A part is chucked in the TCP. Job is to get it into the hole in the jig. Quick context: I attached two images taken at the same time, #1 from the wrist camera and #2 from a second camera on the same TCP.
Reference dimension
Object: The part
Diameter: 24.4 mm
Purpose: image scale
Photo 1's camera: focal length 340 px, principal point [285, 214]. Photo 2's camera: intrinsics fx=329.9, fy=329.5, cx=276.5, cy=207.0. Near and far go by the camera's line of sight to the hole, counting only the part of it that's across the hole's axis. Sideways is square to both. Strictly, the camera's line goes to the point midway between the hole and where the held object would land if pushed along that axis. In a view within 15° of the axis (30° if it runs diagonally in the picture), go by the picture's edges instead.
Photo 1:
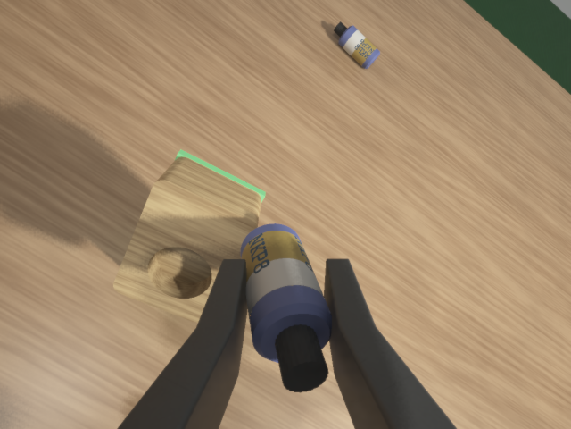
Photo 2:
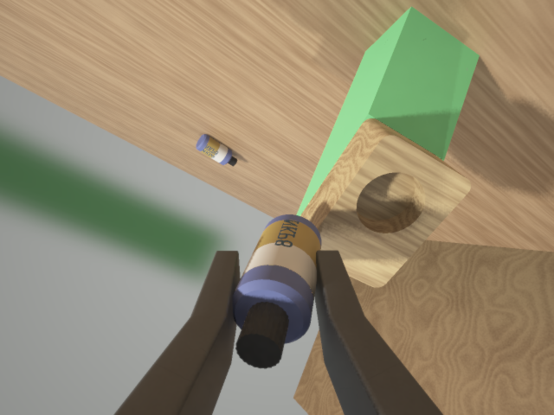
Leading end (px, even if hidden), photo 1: [270, 247]
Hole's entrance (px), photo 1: [180, 273]
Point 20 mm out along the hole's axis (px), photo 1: [165, 306]
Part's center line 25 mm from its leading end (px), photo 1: [281, 289]
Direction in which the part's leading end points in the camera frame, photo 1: [-0.19, -0.49, 0.85]
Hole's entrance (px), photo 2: [390, 204]
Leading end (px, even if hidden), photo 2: [292, 238]
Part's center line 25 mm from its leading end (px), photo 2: [281, 274]
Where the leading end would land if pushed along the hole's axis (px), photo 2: [292, 235]
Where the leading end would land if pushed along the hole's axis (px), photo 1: [270, 244]
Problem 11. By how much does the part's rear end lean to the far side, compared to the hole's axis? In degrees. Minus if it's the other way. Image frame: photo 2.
-6.4
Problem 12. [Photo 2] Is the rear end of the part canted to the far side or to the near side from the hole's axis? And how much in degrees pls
6.4 deg to the near side
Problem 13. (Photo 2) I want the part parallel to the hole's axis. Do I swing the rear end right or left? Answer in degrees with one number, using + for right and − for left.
9.4
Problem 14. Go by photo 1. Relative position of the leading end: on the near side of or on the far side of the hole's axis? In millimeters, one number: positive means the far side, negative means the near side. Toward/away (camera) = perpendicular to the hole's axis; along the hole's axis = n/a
-25.8
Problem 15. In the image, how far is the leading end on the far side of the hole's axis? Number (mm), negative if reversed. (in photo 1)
-25.8
